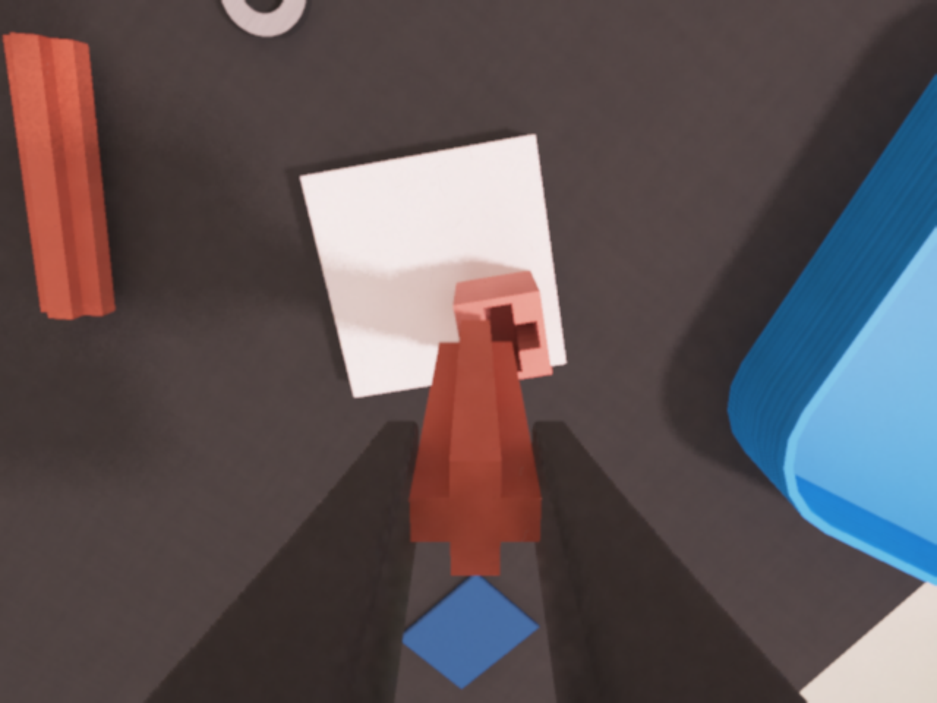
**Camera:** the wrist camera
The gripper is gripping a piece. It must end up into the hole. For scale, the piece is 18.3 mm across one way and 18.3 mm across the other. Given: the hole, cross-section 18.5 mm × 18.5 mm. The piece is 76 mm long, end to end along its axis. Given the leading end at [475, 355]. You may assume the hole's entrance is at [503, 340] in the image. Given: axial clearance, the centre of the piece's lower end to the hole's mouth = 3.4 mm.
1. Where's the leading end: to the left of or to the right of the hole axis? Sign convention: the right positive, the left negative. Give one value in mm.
-7
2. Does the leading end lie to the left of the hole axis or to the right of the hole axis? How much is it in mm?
Left, 7 mm
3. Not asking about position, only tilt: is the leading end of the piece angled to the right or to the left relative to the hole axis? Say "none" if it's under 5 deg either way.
none
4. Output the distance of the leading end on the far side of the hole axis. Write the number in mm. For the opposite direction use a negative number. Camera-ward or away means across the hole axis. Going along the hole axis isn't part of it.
2
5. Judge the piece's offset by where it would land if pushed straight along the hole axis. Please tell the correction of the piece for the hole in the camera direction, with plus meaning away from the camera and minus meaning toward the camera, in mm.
-2 mm
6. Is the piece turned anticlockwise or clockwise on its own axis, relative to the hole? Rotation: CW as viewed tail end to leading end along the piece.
Clockwise
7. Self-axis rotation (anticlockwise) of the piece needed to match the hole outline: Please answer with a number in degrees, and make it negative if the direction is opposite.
10
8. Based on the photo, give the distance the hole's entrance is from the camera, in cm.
16.5 cm
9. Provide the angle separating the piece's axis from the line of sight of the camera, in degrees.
18 deg
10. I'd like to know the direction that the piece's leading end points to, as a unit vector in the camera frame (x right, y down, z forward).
[0.00, -0.30, 0.95]
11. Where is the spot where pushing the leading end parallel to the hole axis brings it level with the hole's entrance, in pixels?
[475, 351]
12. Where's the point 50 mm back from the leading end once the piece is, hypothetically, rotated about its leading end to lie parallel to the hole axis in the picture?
[475, 440]
